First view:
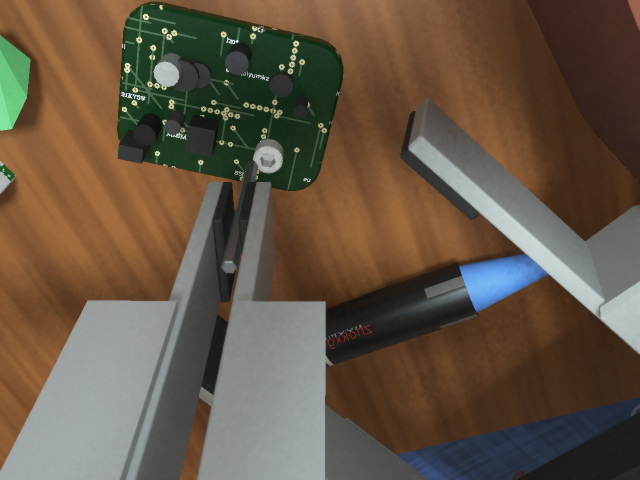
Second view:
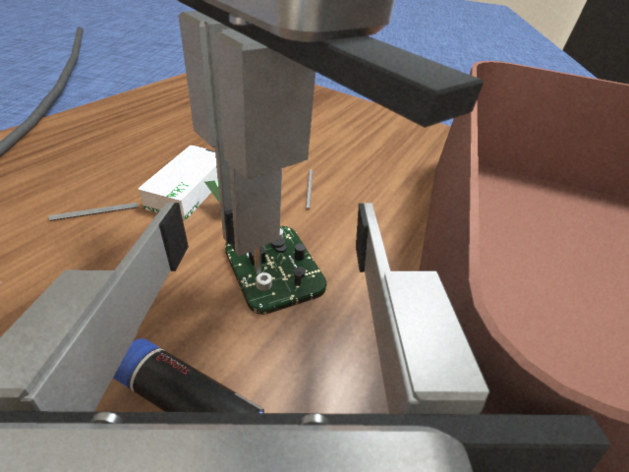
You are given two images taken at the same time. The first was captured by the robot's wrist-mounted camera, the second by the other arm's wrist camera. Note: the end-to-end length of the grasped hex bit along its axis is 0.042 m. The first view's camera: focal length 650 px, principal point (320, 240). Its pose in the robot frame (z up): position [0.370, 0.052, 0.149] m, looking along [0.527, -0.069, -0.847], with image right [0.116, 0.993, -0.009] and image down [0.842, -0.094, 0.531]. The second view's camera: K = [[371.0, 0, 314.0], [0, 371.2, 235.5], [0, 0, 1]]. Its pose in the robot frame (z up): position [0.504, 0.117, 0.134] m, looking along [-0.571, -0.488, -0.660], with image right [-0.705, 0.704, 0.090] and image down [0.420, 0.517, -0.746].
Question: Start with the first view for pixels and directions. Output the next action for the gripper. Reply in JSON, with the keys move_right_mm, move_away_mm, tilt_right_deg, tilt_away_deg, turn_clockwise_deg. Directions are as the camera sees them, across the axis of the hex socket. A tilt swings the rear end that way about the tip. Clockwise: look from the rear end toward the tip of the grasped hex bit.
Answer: {"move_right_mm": 3.4, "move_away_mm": -1.6, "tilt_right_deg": 0, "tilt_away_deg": 0, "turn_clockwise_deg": 13}
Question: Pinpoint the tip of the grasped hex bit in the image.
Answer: (251, 165)
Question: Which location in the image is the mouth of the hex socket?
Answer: (267, 160)
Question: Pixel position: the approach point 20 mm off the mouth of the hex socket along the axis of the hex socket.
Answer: (260, 201)
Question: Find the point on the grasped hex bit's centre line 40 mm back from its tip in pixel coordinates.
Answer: (230, 260)
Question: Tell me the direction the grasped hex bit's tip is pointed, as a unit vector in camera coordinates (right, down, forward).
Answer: [0.01, -0.53, 0.85]
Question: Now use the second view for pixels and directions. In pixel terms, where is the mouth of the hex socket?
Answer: (264, 277)
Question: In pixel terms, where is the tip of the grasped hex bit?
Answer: (258, 271)
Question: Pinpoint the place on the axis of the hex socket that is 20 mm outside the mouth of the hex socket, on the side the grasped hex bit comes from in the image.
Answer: (264, 245)
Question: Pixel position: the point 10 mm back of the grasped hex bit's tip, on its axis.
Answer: (257, 256)
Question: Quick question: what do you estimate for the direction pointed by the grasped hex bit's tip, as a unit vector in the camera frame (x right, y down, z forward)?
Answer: [-0.09, 0.75, 0.66]
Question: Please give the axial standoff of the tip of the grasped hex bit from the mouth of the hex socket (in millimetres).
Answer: 1.1 mm
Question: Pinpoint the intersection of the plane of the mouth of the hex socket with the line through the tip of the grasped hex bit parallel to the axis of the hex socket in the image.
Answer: (258, 273)
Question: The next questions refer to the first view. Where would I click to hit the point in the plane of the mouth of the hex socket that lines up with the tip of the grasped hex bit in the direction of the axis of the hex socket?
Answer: (252, 163)
